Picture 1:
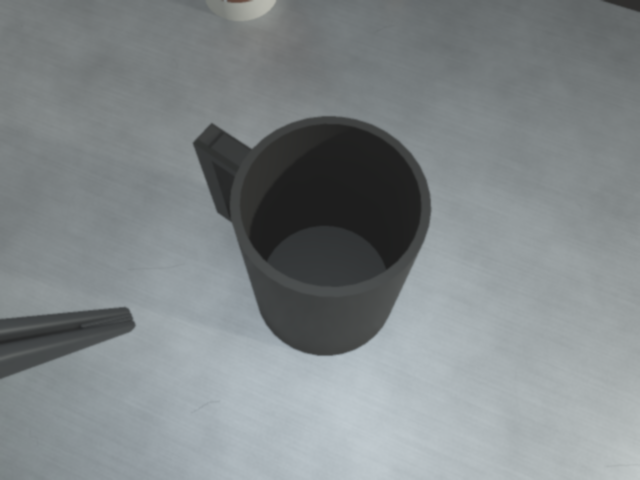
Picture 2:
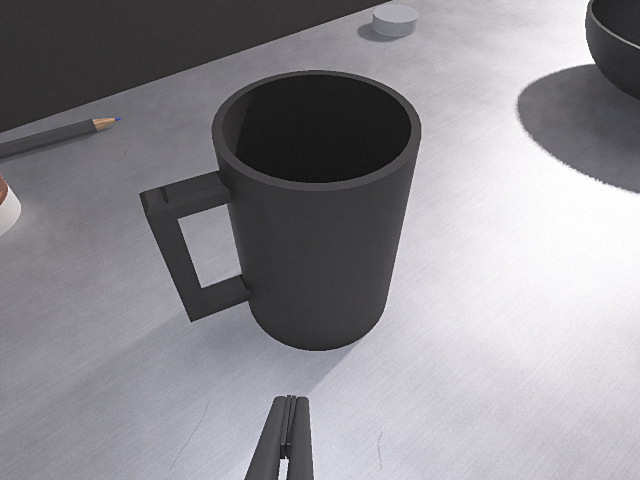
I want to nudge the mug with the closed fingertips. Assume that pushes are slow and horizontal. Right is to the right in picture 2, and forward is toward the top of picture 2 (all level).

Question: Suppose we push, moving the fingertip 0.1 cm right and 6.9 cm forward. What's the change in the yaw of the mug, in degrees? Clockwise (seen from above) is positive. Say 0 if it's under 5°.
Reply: 0
